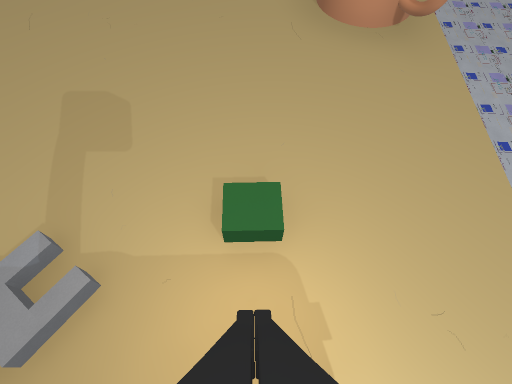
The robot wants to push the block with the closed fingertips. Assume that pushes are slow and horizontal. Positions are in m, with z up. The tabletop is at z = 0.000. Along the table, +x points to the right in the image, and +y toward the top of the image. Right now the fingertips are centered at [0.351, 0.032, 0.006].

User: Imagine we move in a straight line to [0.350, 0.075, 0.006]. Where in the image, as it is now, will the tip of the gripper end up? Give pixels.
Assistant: [252, 231]

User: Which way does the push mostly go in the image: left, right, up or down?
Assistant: up

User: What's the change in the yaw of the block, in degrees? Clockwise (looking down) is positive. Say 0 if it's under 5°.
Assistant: 0
